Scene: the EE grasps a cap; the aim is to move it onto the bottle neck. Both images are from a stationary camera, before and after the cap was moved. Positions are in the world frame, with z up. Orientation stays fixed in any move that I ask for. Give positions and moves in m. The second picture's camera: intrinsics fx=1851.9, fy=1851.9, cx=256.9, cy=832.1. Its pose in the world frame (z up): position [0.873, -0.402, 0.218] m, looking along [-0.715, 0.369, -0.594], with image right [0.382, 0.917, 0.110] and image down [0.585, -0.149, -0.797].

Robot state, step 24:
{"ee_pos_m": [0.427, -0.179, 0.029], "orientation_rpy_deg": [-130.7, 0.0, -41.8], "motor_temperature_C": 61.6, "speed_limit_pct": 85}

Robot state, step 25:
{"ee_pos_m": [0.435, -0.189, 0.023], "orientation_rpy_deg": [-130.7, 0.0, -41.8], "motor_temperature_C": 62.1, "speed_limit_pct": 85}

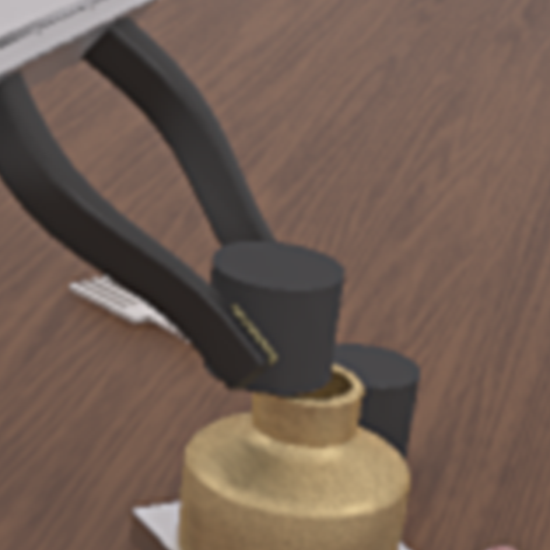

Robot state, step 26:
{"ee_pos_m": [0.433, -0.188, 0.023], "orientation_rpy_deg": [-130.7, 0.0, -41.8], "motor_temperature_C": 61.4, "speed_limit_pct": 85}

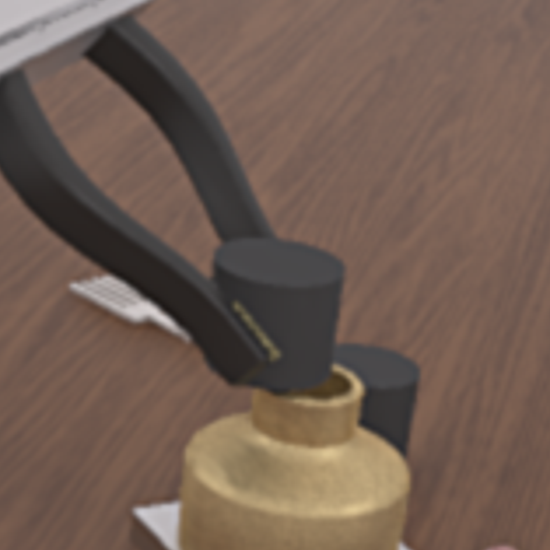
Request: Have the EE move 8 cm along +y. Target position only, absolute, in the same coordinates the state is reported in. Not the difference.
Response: [0.433, -0.108, 0.023]
